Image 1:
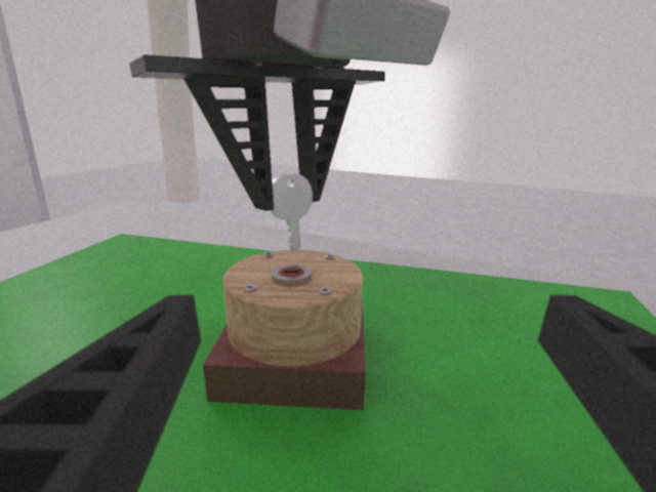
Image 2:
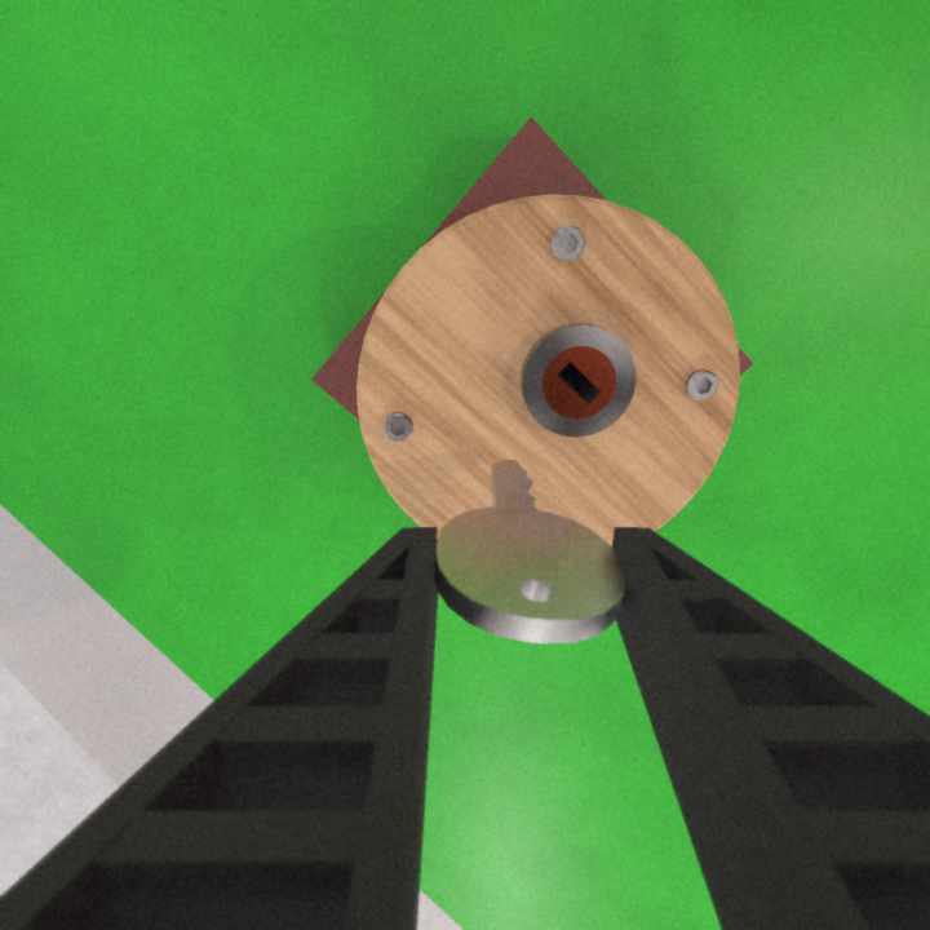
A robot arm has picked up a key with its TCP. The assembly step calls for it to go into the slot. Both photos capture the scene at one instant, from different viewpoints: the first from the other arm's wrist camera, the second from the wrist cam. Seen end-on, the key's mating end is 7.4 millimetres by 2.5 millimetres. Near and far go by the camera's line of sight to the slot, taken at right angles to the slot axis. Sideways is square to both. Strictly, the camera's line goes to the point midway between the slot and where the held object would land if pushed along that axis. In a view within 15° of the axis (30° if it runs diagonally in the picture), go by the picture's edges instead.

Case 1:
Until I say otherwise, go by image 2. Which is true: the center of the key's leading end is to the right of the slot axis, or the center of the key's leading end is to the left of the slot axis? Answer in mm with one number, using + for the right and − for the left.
-17.3
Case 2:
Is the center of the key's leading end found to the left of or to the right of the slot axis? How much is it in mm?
left, 17.3 mm
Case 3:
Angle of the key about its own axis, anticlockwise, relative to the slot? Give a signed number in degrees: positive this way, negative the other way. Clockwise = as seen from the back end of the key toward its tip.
36
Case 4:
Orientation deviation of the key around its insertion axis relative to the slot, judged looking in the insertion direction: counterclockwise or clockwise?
counterclockwise
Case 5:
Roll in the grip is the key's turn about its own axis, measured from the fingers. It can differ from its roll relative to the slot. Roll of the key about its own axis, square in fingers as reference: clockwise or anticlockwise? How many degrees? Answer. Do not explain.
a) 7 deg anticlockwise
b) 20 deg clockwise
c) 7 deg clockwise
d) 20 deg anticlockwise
c
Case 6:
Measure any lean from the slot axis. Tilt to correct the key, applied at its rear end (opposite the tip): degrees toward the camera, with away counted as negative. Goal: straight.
4°
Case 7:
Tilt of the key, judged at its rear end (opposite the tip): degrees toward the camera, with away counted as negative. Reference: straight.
-4°
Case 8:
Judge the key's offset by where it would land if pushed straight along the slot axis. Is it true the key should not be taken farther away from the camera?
Yes
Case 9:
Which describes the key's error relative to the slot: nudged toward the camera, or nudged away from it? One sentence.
It's nudged away from the camera.
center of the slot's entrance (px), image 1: (291, 271)
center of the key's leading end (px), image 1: (294, 252)
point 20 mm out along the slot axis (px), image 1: (290, 234)
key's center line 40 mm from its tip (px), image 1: (288, 180)
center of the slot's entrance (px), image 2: (579, 383)
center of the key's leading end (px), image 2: (510, 465)
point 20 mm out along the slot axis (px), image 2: (604, 413)
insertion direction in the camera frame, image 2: [0.01, -0.35, 0.94]
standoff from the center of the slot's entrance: 3.1 mm
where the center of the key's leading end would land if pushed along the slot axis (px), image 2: (509, 459)
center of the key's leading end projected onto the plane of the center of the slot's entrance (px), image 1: (294, 258)
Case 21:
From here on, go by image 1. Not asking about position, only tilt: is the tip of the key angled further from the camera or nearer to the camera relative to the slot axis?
nearer
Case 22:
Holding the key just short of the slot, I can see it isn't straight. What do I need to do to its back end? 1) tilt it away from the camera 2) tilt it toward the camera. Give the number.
2
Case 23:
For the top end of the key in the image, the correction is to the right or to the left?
right
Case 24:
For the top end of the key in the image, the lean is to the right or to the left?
left
